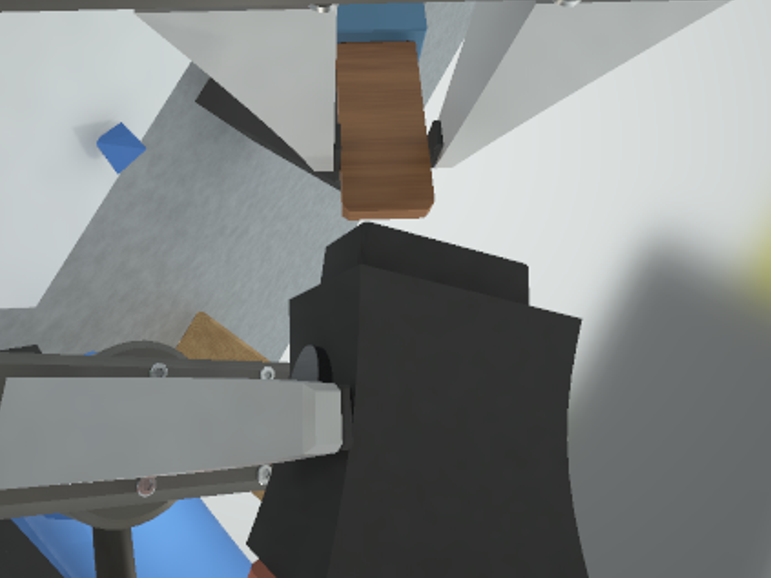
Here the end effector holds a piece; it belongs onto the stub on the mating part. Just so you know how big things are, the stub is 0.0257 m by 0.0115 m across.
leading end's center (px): [423, 255]
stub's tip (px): [387, 215]
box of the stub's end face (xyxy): [348, 209, 428, 220]
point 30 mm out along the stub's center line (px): [396, 325]
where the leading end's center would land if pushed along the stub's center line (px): [412, 156]
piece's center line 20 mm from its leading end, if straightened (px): [435, 363]
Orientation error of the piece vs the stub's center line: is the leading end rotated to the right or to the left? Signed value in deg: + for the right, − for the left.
10
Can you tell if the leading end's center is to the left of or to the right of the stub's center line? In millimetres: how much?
7.5 mm right
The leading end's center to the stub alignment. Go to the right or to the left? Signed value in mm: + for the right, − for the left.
-7.5
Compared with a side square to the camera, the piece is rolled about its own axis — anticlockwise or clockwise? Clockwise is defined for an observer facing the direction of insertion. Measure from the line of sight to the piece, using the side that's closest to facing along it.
clockwise
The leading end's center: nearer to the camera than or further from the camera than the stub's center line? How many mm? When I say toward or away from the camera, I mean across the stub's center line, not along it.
39.5 mm nearer
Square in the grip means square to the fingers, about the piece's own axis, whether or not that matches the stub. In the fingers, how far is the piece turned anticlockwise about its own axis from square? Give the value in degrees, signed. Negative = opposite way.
16
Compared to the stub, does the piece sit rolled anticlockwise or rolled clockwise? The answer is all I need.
clockwise
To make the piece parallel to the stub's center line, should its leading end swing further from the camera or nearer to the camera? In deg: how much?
3° nearer
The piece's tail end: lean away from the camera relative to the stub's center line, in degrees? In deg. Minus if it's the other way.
-3
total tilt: 10°
